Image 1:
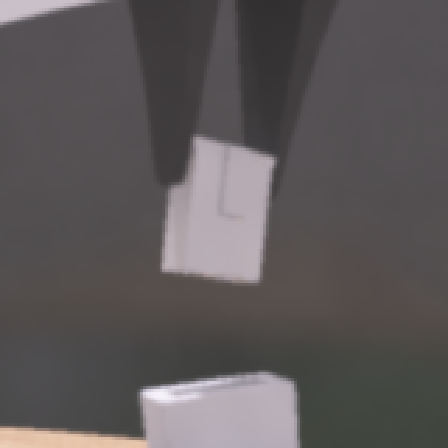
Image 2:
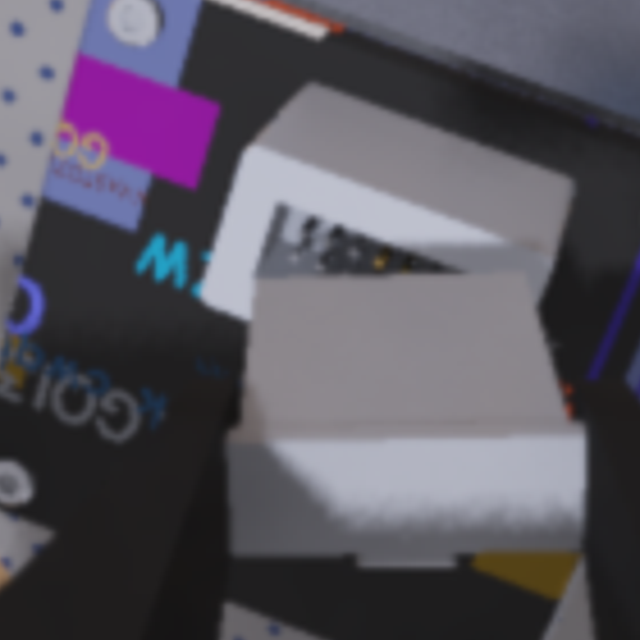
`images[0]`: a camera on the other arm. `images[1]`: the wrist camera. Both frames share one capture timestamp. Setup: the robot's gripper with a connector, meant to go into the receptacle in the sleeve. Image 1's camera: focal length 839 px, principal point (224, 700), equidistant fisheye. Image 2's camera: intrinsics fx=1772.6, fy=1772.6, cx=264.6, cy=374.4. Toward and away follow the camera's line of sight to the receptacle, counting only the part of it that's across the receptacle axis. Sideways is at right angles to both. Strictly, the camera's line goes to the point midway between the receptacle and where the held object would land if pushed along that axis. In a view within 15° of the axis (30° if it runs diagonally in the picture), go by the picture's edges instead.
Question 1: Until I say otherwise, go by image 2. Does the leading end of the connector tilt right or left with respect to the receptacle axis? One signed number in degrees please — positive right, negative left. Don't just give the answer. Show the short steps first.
Leading end at (389, 319)
20 mm back along its center line: (400, 434)
If it were straight, that would be at (336, 426)
The difference has a component of 60.2 px right
At about 15.0 px/mm, that's 60.2 / 15.0 = 4.0 mm
Its tail end leans asin(4.0 / 20) = 12° that way, so its leading end points left
=> -12

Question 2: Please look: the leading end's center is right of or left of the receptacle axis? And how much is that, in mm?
right, 2.8 mm

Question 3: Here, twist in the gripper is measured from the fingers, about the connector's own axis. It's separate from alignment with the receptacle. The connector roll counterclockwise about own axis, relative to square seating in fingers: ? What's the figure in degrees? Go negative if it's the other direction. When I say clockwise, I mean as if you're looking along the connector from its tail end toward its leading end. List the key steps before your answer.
Across its leading end, its midline runs from (256, 322) to (522, 316)
Square in the fingers, that would run from (256, 322) to (522, 316)
So it's rolled about 0°
=> 0

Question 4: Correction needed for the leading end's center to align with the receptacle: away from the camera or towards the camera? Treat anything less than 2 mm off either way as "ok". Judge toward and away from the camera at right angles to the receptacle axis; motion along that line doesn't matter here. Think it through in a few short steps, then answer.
Image 2: leading end at (389, 319), receptacle at (371, 280)
Image 1: leading end at (211, 276), receptacle at (216, 386)
Let g be the gap along the axis, d the offset away from image 2's camera, and s the offset to the right in image 2
s ≈ 2.8 mm
In image 2 it looks 2.0 mm out along the axis: 0.38 g + 0.92 d - 0.02 s = 2.0
In image 1 it looks 24.5 mm out along the axis: 0.99 g - 0.17 d + 0.04 s = 24.5
Solving: g = 23.4 mm, d = -7.4 mm
=> away

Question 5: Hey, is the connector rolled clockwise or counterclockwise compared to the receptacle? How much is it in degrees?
counterclockwise, 19°

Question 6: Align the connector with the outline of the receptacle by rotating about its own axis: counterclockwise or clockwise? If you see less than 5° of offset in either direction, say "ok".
clockwise
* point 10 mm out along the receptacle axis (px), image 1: (212, 340)
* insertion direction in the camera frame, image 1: [0.08, 0.85, 0.52]
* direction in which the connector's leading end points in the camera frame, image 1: [-0.10, 0.91, 0.41]
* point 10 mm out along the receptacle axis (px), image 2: (349, 319)
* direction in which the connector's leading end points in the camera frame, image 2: [0.03, -0.41, 0.91]
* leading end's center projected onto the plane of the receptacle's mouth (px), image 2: (435, 225)
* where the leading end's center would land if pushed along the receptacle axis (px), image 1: (221, 380)

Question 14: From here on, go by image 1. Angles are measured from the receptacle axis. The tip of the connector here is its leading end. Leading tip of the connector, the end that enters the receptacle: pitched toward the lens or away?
Toward the lens

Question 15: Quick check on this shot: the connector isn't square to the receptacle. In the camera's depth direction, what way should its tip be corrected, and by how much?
Away from the camera, 7°
